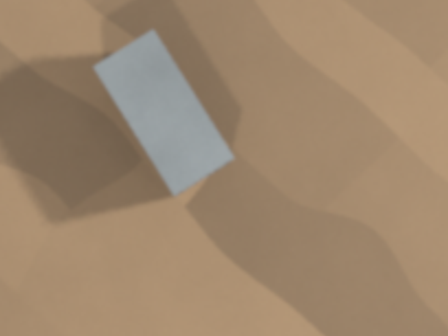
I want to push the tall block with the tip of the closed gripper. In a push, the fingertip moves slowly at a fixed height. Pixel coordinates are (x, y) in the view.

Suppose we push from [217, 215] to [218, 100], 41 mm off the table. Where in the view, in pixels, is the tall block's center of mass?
[165, 118]

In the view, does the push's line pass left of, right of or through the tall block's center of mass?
Right of it

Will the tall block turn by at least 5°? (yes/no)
yes
